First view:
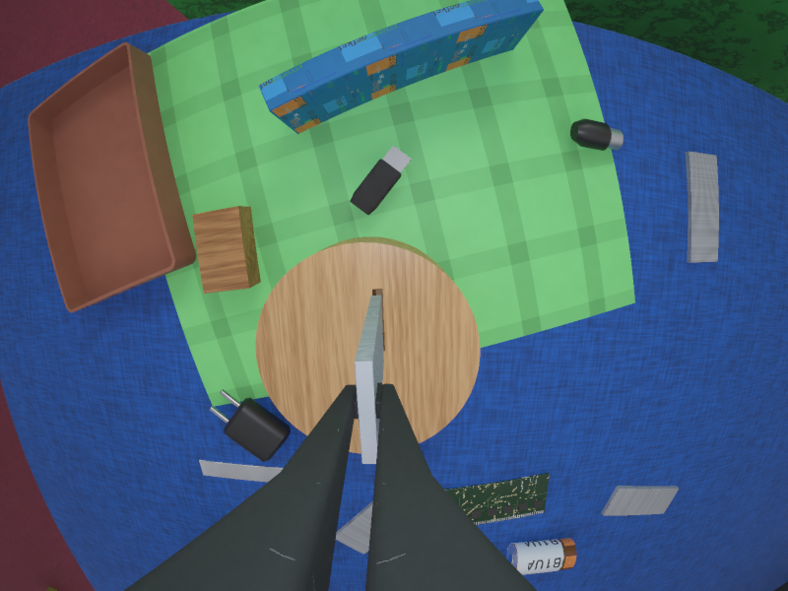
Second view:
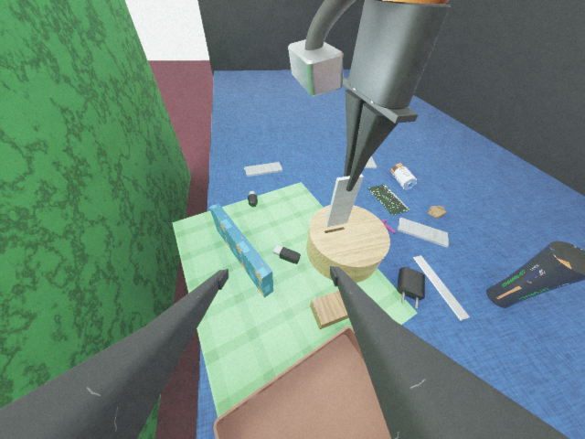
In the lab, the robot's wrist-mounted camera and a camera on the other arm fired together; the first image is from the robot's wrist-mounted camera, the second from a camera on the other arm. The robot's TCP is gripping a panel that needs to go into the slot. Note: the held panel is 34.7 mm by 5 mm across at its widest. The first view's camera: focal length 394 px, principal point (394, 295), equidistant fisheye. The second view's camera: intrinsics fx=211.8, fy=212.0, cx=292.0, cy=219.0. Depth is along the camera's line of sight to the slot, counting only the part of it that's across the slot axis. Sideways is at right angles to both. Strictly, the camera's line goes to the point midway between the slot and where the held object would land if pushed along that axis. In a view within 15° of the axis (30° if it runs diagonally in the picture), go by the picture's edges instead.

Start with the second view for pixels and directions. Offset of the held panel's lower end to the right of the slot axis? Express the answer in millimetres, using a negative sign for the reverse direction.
0.0
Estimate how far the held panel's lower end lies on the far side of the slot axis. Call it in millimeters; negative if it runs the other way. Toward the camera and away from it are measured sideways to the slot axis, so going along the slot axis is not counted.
0.0
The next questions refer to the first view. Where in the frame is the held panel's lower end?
(377, 328)
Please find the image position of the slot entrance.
(378, 320)
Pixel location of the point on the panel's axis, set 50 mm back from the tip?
(373, 366)
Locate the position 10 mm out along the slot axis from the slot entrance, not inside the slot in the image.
(378, 325)
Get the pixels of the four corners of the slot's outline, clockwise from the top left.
(372, 288), (382, 288), (385, 351), (375, 351)
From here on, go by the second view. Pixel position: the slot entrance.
(334, 230)
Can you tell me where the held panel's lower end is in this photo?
(336, 224)
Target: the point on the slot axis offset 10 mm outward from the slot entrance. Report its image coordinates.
(335, 226)
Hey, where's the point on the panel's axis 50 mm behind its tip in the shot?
(343, 200)
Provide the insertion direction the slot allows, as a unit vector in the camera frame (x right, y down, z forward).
[-0.04, 0.67, 0.74]
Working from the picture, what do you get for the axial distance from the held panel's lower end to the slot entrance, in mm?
15.1 mm
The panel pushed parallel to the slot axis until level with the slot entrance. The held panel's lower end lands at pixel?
(334, 230)
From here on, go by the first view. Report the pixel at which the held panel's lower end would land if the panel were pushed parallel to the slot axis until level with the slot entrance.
(378, 320)
